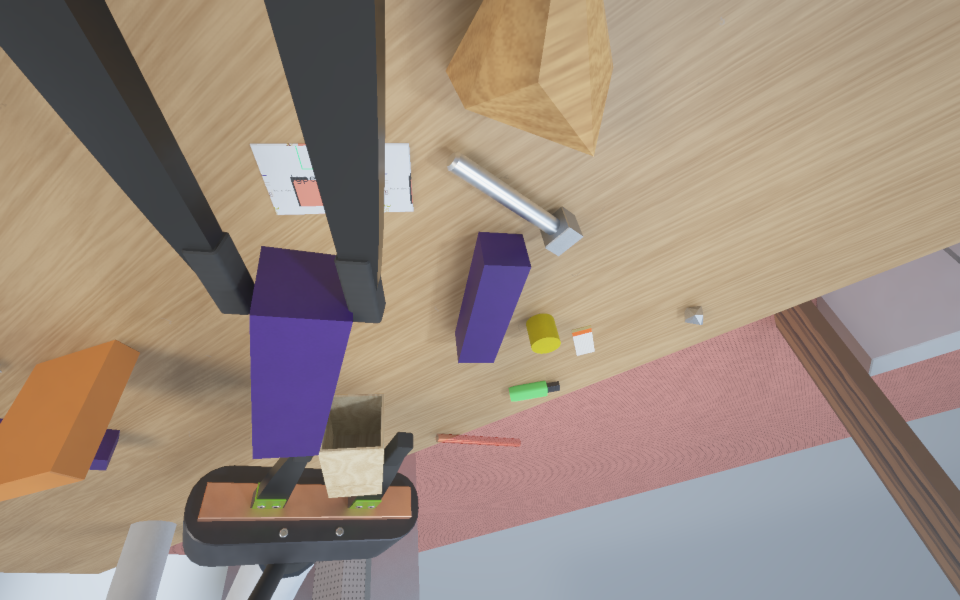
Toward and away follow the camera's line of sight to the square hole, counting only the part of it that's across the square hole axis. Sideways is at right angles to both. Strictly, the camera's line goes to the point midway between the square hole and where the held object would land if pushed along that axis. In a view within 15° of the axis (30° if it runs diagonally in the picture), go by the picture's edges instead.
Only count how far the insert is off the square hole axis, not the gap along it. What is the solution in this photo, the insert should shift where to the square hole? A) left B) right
B

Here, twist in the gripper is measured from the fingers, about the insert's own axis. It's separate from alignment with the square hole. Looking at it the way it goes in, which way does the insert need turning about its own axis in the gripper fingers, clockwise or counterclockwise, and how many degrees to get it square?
14° clockwise

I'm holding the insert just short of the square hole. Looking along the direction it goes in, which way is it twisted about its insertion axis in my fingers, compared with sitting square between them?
Counterclockwise

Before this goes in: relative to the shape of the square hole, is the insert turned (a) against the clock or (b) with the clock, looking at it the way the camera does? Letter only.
a

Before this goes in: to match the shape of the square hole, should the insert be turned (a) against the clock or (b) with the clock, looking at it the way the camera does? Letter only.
b

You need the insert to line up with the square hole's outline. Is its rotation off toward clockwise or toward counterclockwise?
It's off toward counterclockwise.

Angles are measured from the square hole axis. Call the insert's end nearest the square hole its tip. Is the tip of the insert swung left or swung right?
It's swung left.
